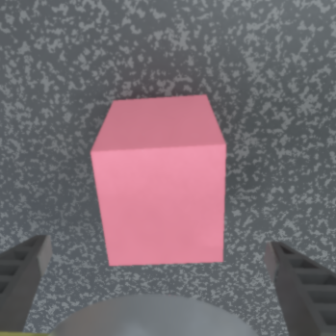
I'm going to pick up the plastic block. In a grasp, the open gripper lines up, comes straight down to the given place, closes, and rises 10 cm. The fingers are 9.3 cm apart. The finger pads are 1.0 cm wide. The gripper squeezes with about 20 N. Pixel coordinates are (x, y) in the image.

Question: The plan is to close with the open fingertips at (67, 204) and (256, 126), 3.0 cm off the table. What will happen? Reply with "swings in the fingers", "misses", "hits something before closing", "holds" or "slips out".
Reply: holds
